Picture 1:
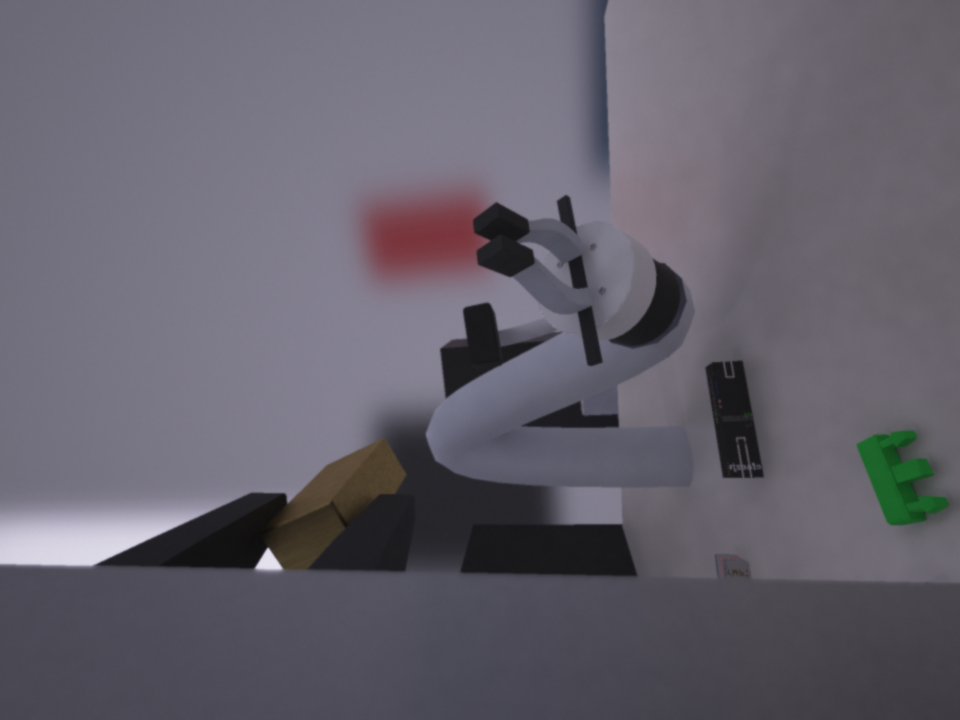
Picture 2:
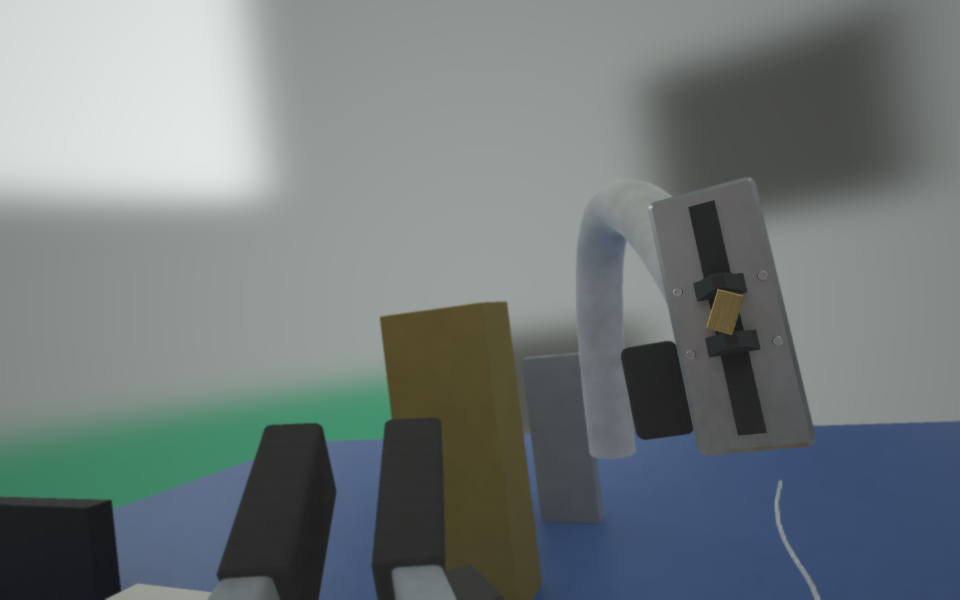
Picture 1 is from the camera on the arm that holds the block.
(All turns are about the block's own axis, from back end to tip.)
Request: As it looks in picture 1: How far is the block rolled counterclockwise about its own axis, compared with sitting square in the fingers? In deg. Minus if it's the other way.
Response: 27
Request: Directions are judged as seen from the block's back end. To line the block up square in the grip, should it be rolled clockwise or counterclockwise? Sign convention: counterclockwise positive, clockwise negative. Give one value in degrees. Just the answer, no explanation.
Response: -27
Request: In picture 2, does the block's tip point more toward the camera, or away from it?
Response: toward
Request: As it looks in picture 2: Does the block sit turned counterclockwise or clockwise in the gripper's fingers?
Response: clockwise
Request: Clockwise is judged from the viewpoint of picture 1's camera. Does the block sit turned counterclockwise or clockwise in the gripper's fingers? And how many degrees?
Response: counterclockwise, 27 degrees
